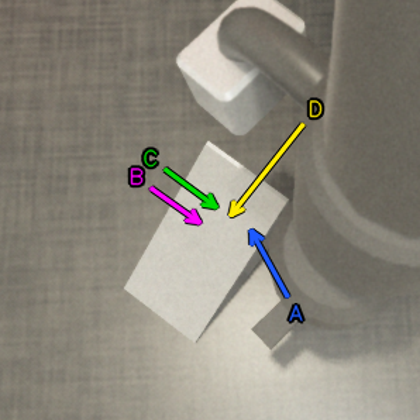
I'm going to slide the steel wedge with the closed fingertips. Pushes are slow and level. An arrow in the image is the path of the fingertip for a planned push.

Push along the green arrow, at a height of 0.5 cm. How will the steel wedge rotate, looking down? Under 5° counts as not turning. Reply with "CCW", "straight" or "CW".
CW
